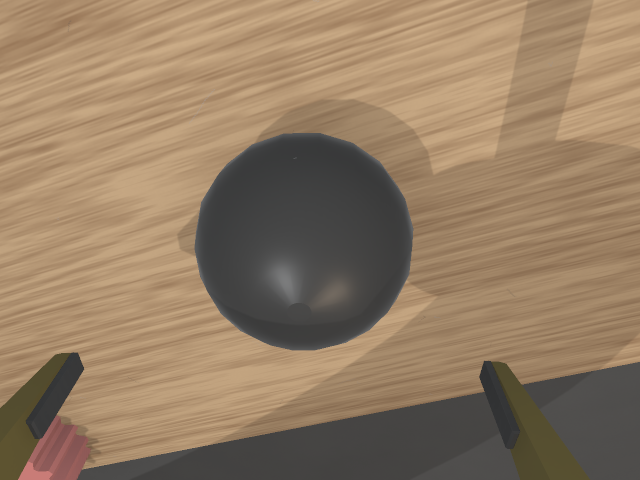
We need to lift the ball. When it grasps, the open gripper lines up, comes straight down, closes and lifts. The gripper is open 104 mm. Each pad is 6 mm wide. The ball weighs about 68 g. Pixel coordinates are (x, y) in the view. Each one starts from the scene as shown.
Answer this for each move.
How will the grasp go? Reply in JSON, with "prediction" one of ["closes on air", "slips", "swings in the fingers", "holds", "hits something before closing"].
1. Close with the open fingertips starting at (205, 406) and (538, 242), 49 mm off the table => {"prediction": "slips"}
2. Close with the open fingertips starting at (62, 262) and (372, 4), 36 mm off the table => {"prediction": "closes on air"}
